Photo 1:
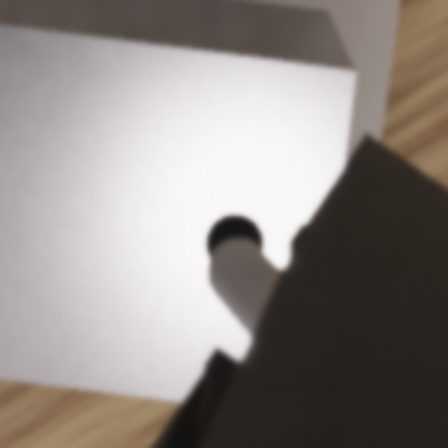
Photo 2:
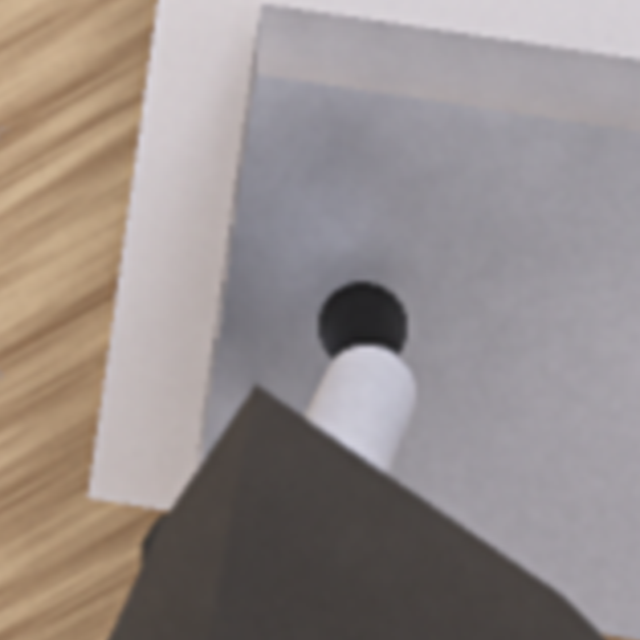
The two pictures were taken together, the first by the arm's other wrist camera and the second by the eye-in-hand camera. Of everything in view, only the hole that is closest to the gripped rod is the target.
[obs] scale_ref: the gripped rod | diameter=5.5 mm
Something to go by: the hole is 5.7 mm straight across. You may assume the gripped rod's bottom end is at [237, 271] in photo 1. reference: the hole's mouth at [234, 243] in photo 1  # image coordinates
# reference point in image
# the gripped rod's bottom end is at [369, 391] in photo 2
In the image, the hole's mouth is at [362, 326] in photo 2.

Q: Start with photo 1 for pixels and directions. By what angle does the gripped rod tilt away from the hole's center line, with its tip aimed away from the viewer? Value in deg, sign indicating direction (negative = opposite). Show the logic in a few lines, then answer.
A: Tip at [237, 271]
10 mm back along its center line: [263, 298]
If it were straight, that would be at [240, 309]
The difference has a component of 7.8 px toward the viewer
At about 12.56 px/mm, that's 7.8 / 12.56 = 0.6 mm
Its tail end leans asin(0.6 / 10) = 3° that way, so its tip points away from the viewer
Answer: 3
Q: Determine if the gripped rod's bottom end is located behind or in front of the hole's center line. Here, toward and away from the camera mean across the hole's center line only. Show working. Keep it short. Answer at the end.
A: Photo 1: tip at [237, 271], hole at [234, 243]
Photo 2: tip at [369, 391], hole at [362, 326]
Let g be the gap along the axis, d the offset away from photo 1's camera, and s the offset to the right in photo 1
s ≈ 0.0 mm
In photo 1 it looks 2.3 mm out along the axis: 0.28 g + 0.96 d = 2.3
In photo 2 it looks 3.7 mm out along the axis: 0.24 g - 0.97 d - 0.04 s = 3.7
Solving: g = 11.5 mm, d = -1.0 mm
Answer: In front
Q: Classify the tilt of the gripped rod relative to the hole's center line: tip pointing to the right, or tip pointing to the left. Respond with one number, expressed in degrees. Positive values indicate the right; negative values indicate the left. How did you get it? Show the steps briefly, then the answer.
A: Tip at [237, 271]
10 mm back along its center line: [263, 298]
If it were straight, that would be at [240, 309]
The difference has a component of 23.8 px to the right
At about 12.48 px/mm, that's 23.8 / 12.48 = 1.9 mm
Its tail end leans asin(1.9 / 10) = 11° that way, so its tip points to the left
Answer: -11
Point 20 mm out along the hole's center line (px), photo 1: [240, 314]
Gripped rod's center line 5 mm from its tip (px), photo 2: [356, 421]
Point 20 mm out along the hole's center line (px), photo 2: [373, 416]
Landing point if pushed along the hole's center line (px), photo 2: [363, 341]
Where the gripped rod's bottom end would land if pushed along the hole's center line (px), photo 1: [234, 233]
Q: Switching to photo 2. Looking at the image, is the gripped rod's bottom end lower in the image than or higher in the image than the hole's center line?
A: Lower
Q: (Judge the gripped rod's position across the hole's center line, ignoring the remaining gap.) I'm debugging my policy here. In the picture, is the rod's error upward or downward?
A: Downward
